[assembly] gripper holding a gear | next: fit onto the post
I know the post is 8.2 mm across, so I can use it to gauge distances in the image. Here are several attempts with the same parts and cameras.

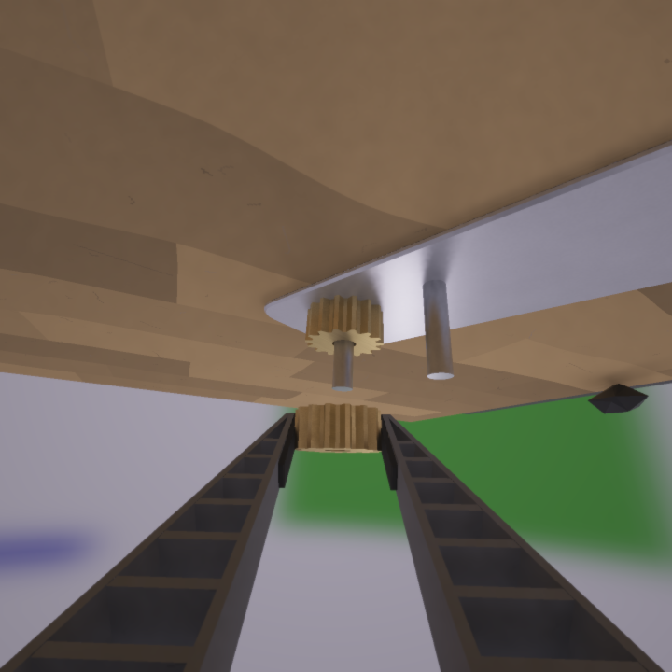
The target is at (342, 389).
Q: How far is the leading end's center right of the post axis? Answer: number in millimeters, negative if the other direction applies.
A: -1
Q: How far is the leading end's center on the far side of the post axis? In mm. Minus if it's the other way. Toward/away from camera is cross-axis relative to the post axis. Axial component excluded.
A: -1

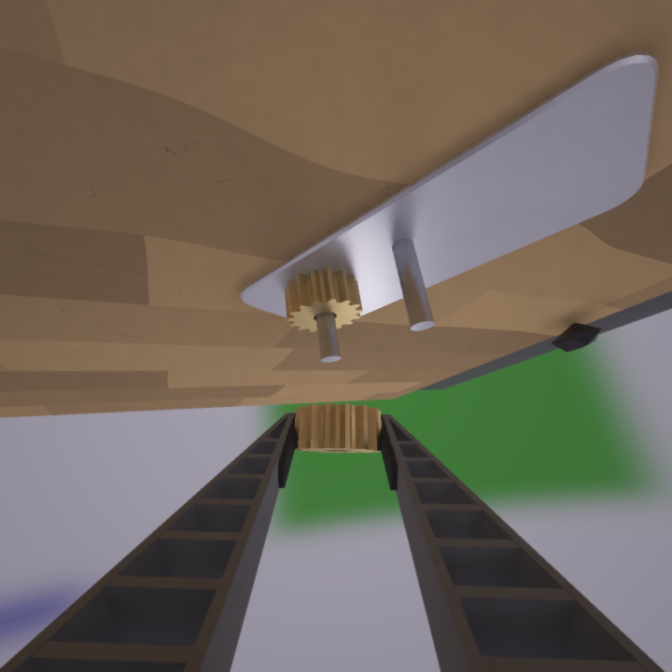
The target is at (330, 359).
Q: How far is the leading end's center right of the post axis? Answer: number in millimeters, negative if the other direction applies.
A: 0
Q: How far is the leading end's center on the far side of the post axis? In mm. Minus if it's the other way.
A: 0

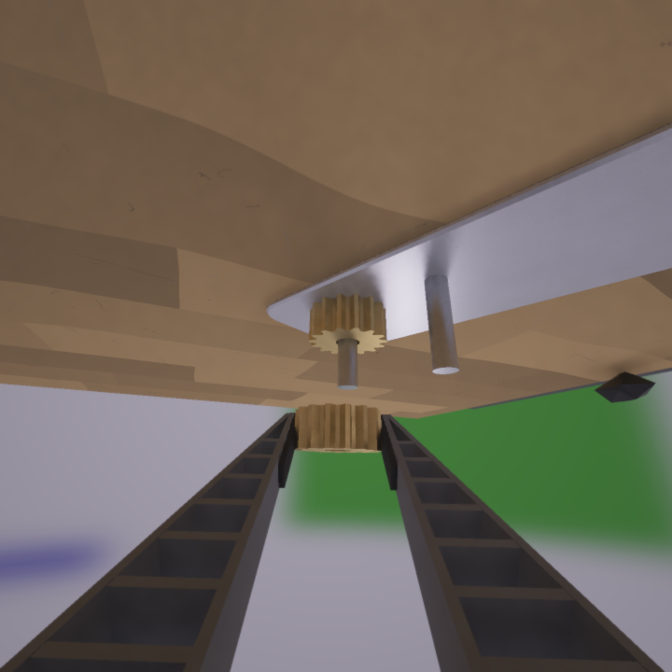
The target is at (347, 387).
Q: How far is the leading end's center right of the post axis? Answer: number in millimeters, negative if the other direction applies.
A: -4
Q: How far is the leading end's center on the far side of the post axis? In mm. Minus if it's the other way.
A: -1

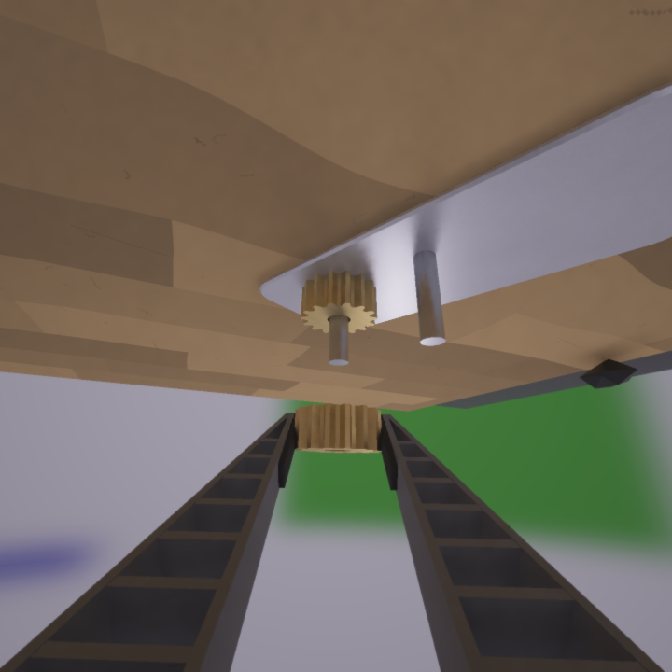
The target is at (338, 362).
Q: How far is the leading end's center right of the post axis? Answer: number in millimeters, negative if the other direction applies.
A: 0
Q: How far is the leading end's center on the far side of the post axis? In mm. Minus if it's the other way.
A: 0

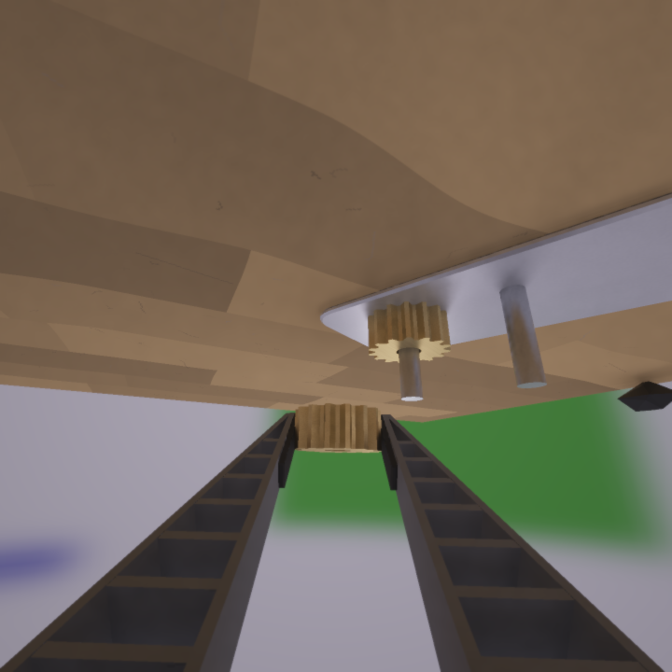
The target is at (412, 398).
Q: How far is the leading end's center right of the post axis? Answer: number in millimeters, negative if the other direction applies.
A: -28
